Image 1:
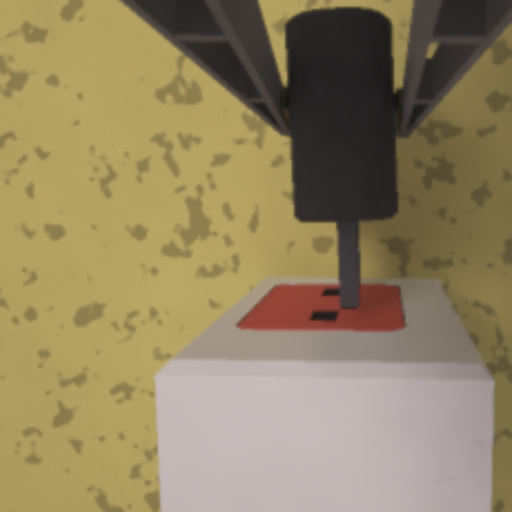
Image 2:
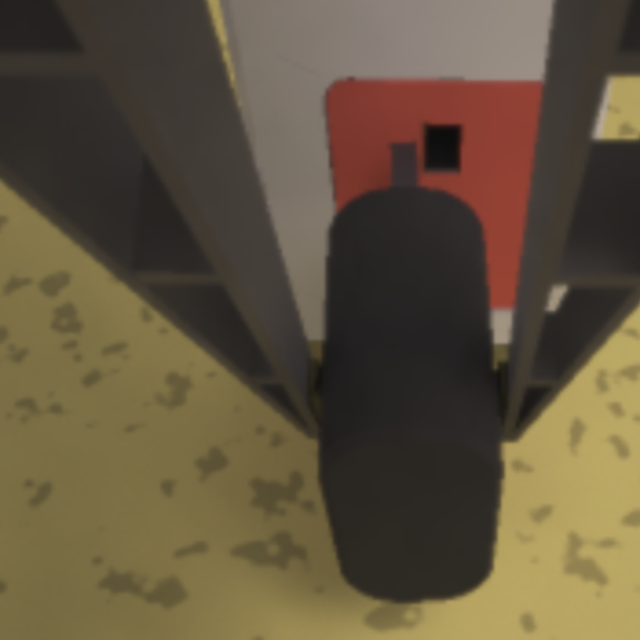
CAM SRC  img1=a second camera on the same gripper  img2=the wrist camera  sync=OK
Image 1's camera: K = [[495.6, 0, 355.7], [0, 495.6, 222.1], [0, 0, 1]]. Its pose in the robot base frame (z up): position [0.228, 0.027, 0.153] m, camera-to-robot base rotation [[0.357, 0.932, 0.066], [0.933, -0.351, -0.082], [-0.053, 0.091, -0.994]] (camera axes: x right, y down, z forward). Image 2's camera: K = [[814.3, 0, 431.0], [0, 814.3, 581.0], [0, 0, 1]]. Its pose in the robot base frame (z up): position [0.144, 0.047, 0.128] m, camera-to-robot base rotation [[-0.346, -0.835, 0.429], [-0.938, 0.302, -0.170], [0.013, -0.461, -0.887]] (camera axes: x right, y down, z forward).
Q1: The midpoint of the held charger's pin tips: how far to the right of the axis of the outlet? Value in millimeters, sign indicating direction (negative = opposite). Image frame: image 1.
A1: 5.3
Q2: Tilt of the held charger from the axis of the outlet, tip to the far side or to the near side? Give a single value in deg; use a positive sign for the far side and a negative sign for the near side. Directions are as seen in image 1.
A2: -0.7
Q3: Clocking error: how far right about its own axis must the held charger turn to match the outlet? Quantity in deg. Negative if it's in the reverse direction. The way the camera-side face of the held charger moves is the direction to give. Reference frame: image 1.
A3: -1.5
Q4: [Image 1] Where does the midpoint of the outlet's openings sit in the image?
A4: (329, 302)
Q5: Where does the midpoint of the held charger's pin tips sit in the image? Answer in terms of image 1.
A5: (351, 294)
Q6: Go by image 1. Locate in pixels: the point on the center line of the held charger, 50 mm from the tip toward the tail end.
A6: (343, 81)
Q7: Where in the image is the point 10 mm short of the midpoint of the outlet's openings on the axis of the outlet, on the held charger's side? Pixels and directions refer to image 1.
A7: (329, 261)
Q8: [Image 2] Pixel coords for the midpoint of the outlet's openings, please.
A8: (440, 211)
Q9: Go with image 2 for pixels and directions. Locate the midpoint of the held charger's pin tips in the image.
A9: (407, 220)
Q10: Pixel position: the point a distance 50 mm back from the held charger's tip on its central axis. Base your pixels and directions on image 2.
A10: (413, 475)
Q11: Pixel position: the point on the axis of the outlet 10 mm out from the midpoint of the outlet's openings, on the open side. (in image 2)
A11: (440, 254)
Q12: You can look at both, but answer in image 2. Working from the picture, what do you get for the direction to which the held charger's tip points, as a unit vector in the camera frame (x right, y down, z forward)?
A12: [-0.03, -0.89, 0.45]
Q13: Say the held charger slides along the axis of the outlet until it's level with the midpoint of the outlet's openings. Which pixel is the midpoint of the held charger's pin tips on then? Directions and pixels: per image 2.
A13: (407, 212)
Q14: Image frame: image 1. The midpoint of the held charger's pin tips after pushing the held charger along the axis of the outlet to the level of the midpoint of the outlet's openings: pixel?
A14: (352, 302)
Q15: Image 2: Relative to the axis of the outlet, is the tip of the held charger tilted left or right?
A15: Left
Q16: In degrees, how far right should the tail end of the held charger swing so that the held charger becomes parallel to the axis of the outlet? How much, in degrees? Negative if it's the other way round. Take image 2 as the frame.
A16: -2.0
